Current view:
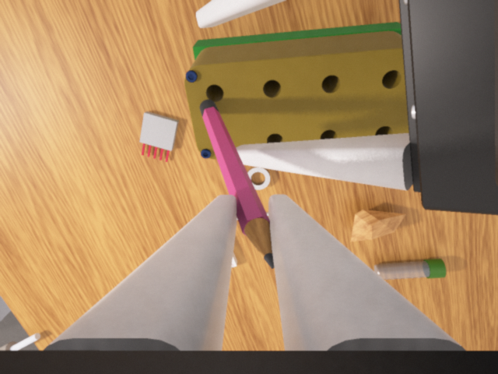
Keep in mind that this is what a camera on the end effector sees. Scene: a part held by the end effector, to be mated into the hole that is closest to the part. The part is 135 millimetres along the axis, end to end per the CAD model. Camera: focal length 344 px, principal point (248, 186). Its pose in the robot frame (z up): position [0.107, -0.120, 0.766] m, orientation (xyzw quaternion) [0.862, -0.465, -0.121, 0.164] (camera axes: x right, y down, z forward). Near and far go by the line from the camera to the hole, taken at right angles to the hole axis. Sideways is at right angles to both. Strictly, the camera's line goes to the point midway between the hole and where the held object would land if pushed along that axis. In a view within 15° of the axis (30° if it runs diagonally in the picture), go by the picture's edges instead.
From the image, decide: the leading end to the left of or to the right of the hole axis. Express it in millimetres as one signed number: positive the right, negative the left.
-1.2
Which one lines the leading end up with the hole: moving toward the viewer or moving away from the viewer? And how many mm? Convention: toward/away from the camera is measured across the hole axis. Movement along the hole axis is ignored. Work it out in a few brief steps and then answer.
Leading end at (207, 106), hole at (214, 93)
Gap along the axis ≈ 1.2 mm
Pushed straight in, it lands at (208, 106)
Its miss has a component of 14.5 px away from the viewer
Scale that way ≈ 1.58 px/mm
Offset = 14.5 / 1.58 = 9.2 mm
=> 9.2 mm toward
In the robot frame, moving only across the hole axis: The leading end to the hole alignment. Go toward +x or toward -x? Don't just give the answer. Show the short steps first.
Move to the right ≈ 1.2 mm, along [0.18, -0.98, -0.09]
Move away from the viewer ≈ -9.2 mm, along [-0.97, -0.16, -0.18]
x: 1.2 × 0.18 + -9.2 × -0.97 = 9.1 mm
=> +x
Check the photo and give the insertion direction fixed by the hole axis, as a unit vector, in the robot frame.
[0.16, 0.12, -0.98]
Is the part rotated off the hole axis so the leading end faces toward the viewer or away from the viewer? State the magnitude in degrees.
8 degrees away
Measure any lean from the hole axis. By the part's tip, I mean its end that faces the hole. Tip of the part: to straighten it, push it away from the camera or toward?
Toward
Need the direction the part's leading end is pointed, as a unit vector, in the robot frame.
[-0.02, 0.33, -0.94]
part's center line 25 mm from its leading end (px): (213, 122)
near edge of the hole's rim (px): (217, 85)
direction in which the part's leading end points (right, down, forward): [-0.23, -0.53, 0.82]
